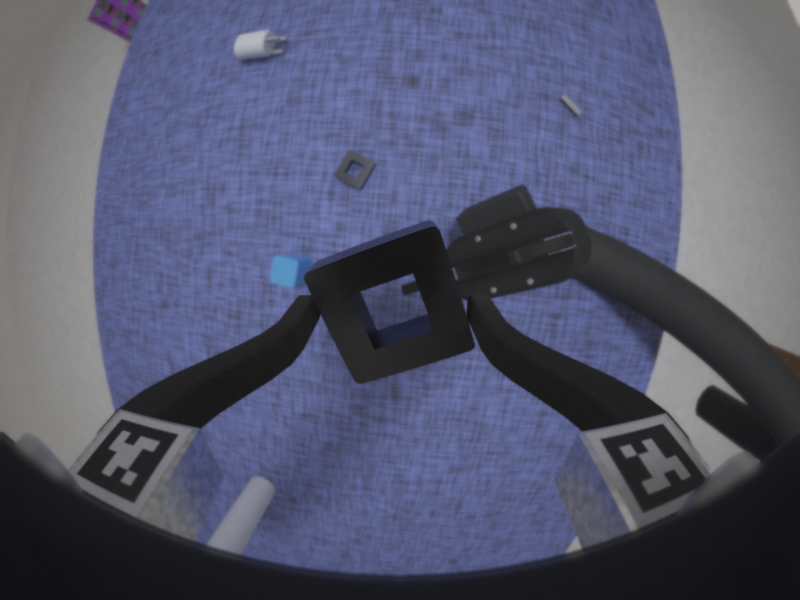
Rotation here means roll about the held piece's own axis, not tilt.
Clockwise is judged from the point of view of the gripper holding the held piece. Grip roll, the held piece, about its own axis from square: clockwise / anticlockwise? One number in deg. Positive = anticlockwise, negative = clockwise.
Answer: 19.9
